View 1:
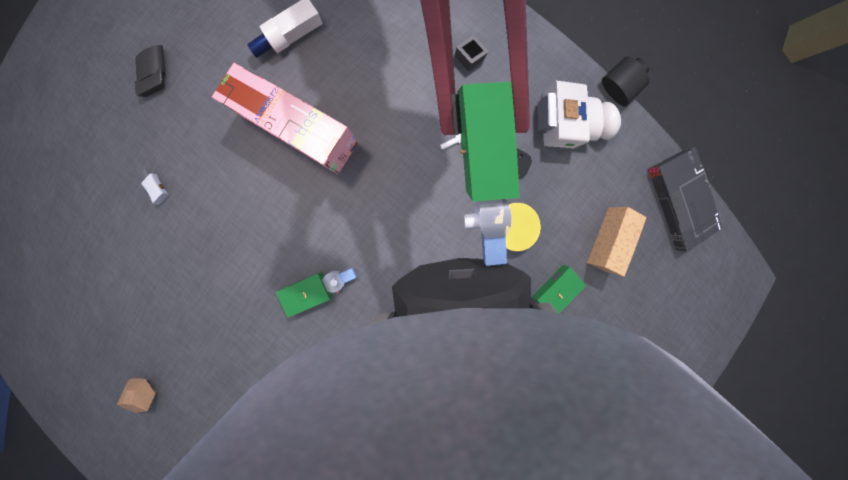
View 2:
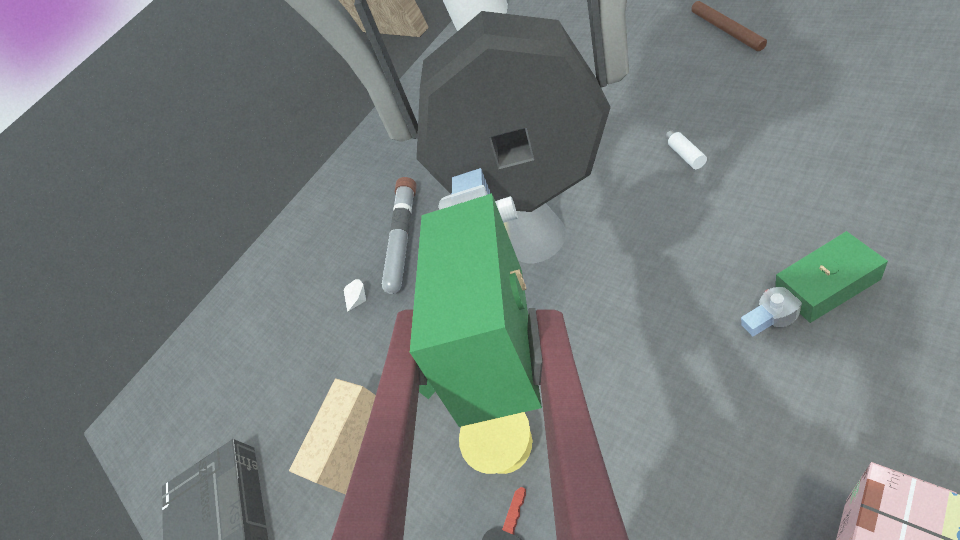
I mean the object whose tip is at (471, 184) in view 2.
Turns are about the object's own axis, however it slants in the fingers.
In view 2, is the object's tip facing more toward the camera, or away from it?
away

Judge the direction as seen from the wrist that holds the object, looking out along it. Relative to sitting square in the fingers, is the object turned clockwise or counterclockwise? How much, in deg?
counterclockwise, 19.1°
